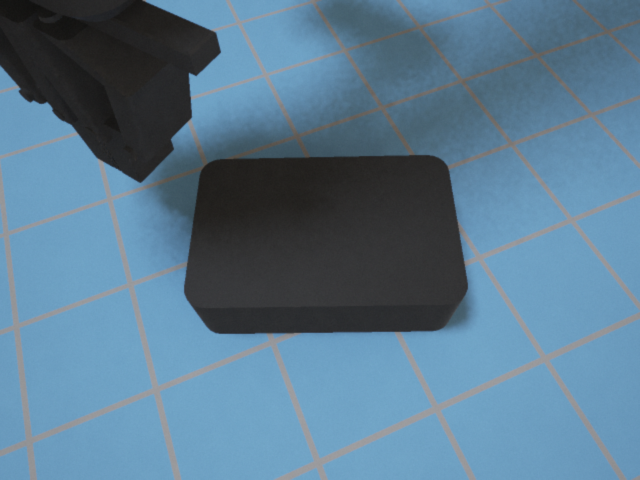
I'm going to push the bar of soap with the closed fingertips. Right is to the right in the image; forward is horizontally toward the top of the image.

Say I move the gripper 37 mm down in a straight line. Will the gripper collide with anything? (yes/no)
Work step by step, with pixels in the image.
Path of the gripper's tip: [135, 152] to [166, 208]
Height above the table: 35 mm to -2 mm
After 23 mm, a finger hits the bar of soap at [201, 173].
Answer: yes
